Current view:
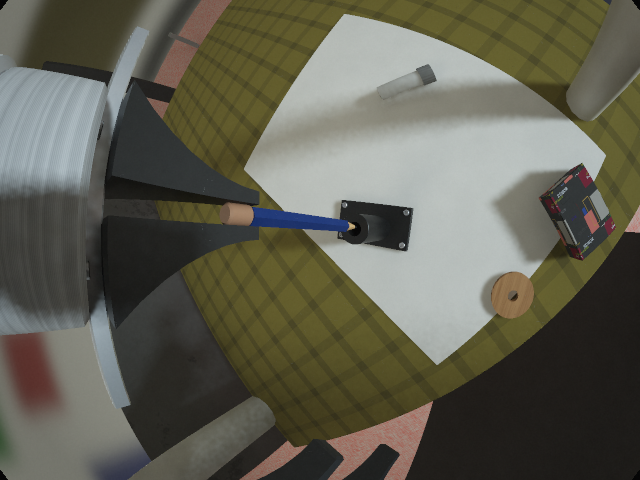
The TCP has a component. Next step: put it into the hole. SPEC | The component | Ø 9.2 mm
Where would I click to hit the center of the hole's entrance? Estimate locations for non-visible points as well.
(354, 229)

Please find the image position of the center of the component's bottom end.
(356, 227)

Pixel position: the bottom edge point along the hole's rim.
(354, 236)

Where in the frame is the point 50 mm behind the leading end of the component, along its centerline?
(322, 223)

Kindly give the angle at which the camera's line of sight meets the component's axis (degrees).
24°

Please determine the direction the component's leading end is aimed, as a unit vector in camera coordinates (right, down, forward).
[0.54, 0.00, 0.84]

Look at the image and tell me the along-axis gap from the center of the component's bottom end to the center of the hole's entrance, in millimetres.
1.7 mm

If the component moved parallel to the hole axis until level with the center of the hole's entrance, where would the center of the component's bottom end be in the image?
(357, 227)

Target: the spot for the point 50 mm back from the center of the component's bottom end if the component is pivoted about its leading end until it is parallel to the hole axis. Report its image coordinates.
(323, 227)

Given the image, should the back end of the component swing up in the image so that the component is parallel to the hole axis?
No

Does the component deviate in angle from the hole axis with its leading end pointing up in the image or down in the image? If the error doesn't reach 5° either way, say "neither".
neither

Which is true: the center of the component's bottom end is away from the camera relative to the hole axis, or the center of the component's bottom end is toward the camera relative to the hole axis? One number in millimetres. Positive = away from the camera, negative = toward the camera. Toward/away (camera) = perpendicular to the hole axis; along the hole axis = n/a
-2.6

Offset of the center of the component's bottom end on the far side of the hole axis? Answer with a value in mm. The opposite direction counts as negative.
-2.6
